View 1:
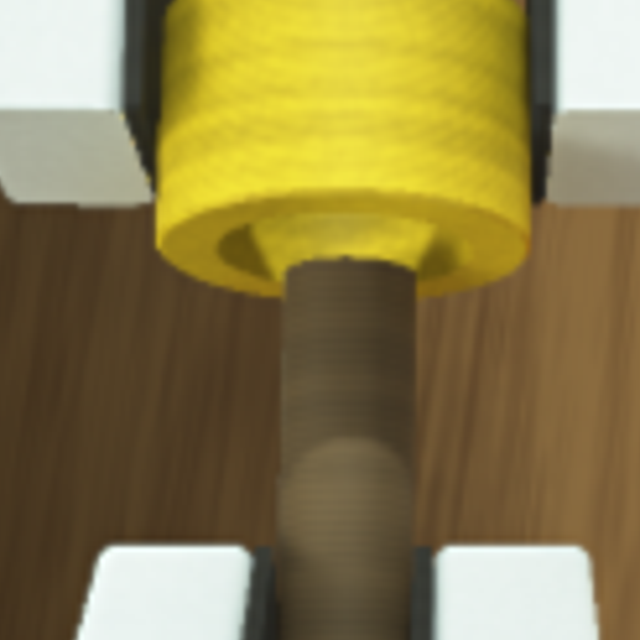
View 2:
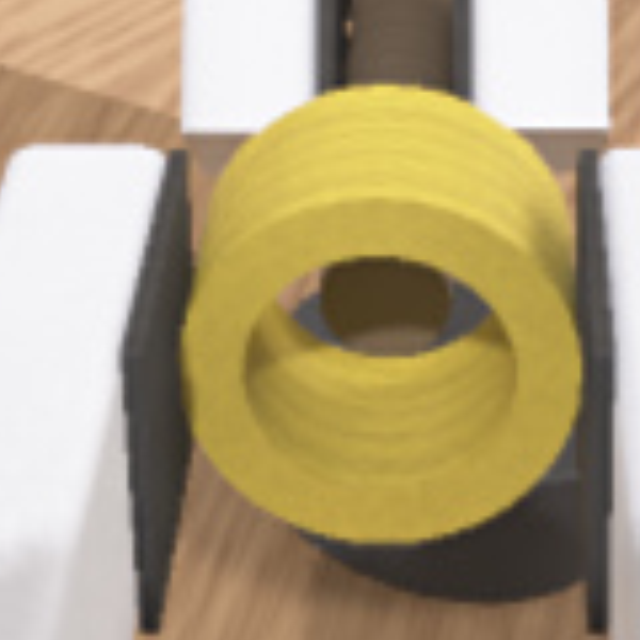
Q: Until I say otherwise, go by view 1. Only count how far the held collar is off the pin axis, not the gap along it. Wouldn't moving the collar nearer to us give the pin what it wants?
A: No
